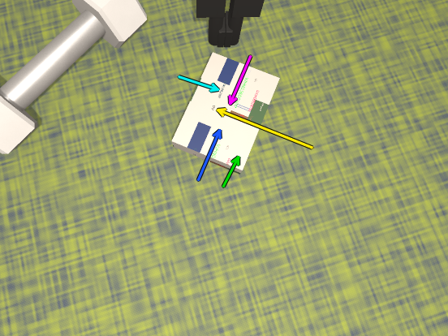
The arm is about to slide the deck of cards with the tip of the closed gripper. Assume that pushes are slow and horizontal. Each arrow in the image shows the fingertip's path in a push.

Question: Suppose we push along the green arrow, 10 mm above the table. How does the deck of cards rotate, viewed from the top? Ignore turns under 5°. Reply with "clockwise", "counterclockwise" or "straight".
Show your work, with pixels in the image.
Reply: The push goes from (223, 186) to (238, 157).
In the image, it goes mostly up.
The center of mass is at (226, 112).
The push's line passes right of the center of mass.
Pushing up, right of the center of mass, turns it counterclockwise.
Answer: counterclockwise
